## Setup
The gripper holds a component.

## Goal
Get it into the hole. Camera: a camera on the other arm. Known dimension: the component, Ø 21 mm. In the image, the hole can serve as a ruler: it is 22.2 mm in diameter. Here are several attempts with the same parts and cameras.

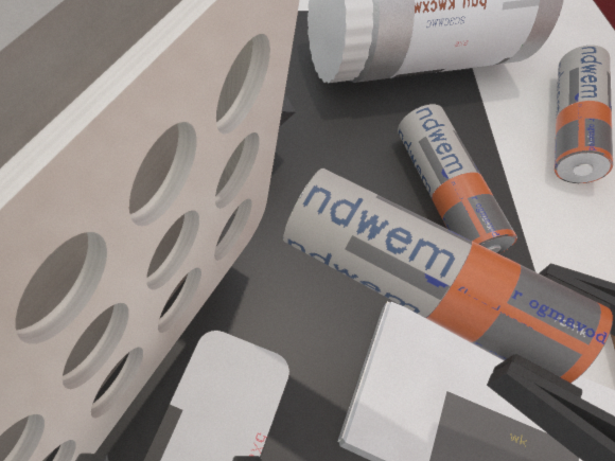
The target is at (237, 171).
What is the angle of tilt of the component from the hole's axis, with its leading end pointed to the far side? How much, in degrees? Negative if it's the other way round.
0
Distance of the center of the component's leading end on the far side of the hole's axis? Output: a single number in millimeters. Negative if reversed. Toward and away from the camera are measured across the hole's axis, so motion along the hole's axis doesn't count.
0.0
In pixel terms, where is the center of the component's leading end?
(302, 204)

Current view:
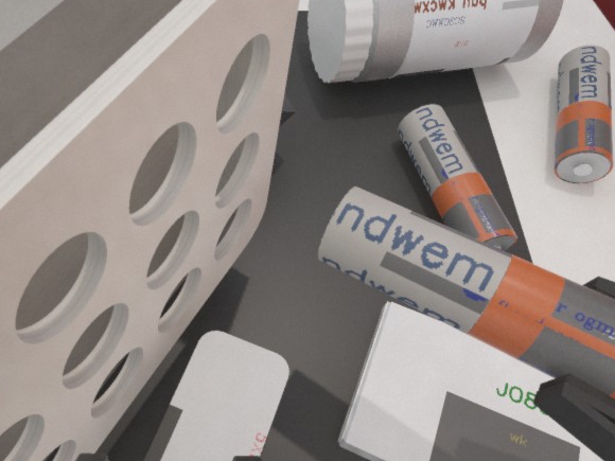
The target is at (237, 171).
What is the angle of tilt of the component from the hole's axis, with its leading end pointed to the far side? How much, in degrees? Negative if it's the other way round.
5
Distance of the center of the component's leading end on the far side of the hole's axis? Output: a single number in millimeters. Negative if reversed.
4.2
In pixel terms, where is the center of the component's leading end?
(336, 223)

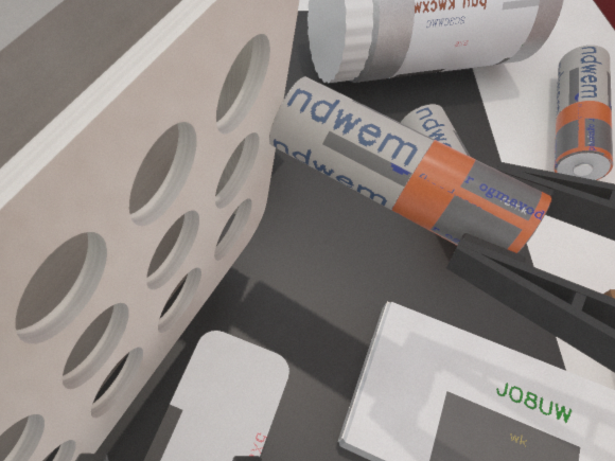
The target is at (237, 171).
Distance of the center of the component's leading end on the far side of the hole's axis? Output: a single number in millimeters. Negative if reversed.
17.0
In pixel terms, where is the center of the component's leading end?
(288, 111)

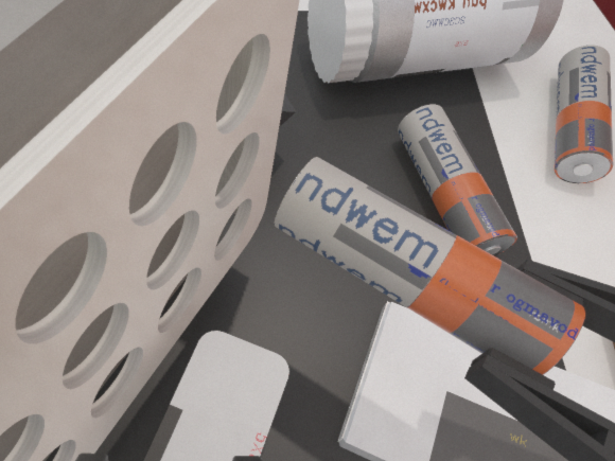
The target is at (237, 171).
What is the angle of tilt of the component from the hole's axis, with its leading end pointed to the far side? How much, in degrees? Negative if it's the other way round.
0
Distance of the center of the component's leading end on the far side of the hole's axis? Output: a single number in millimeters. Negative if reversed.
2.7
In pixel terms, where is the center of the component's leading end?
(295, 191)

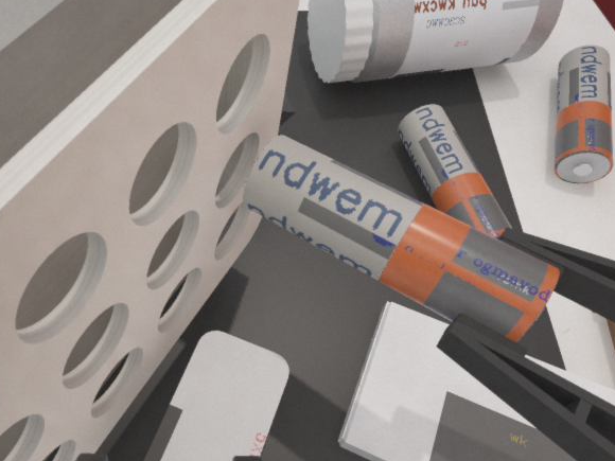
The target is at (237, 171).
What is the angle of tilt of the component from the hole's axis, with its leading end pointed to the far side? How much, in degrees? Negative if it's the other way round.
4
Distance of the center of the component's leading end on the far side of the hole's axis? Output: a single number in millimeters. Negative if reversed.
0.5
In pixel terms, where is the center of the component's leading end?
(264, 171)

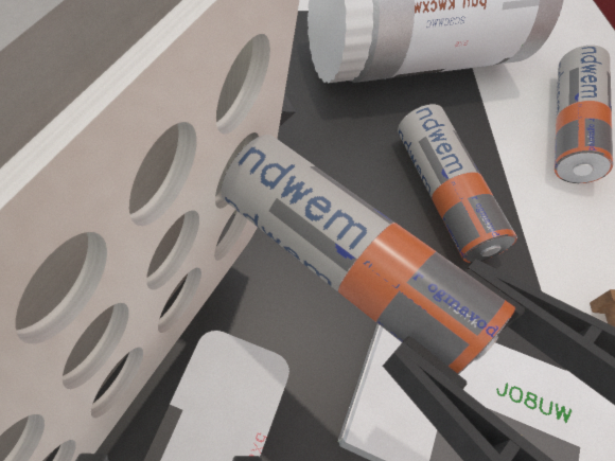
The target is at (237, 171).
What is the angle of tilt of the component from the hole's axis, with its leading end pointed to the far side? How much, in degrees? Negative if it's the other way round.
8
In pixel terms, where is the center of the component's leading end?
(247, 168)

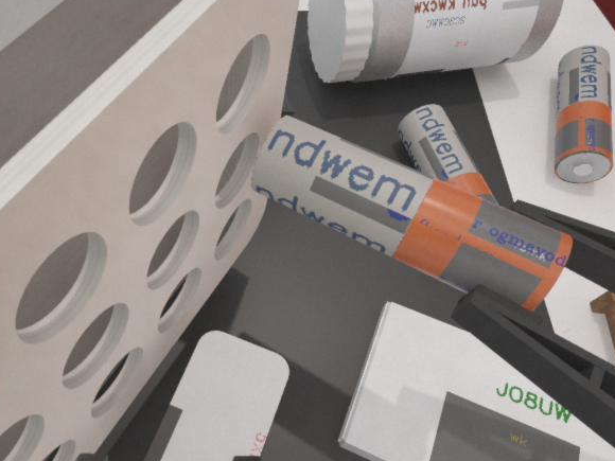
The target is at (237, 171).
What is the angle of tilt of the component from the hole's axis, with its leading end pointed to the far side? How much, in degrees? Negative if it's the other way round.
1
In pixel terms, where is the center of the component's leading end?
(270, 153)

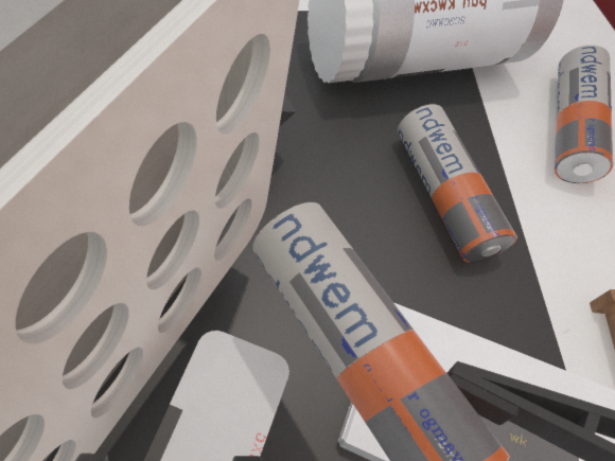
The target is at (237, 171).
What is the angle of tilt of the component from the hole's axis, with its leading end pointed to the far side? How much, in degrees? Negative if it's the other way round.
17
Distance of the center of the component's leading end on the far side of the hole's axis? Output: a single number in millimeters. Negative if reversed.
1.8
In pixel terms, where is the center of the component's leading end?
(286, 228)
